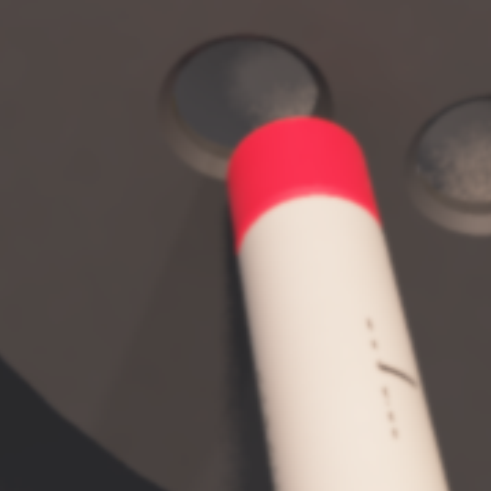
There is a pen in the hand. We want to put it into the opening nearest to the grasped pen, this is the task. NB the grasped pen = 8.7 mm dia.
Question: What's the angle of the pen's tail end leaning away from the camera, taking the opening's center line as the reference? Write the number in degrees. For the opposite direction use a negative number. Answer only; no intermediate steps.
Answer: 2
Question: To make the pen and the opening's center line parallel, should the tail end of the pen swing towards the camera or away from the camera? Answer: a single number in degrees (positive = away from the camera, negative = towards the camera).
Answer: -2
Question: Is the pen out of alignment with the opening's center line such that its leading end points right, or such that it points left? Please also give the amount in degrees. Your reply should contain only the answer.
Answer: left, 5°
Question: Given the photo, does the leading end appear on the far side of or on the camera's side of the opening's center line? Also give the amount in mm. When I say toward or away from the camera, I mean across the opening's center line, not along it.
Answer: far side, 3 mm
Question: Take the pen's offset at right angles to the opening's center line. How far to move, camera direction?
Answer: 3 mm toward the camera.
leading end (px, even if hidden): (293, 165)
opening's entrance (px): (245, 110)
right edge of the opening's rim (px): (318, 108)
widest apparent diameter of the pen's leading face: 106 px
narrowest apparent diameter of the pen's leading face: 84 px
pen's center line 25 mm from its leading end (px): (352, 451)
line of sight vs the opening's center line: 33°
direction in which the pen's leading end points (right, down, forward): [-0.15, -0.67, 0.73]
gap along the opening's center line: 2 mm
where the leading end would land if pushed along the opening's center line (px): (293, 147)
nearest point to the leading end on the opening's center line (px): (245, 128)
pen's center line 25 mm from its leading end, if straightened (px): (307, 442)
